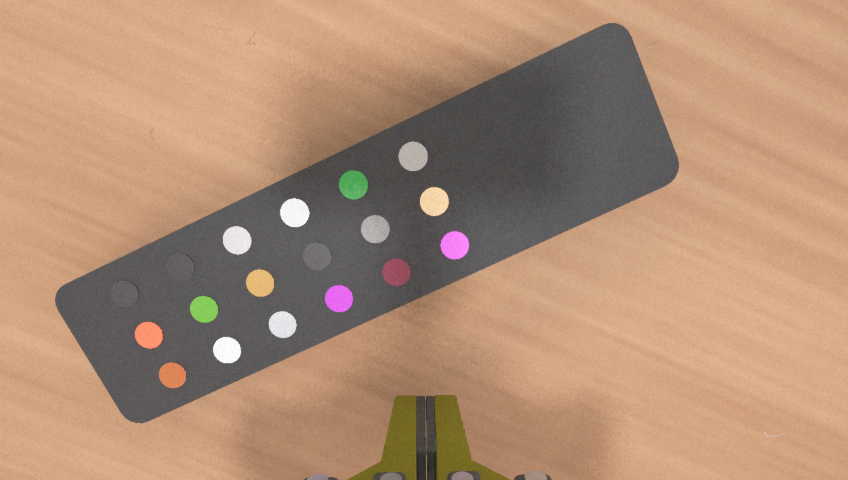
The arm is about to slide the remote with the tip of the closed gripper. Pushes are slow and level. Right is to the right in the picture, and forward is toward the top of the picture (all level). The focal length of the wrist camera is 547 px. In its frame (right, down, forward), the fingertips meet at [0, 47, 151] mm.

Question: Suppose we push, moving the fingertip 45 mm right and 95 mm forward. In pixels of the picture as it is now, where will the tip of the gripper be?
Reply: [606, 53]

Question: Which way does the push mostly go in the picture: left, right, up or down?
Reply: up

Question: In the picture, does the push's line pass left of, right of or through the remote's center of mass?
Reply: Right of it

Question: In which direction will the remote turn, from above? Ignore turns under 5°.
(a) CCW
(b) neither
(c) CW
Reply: a
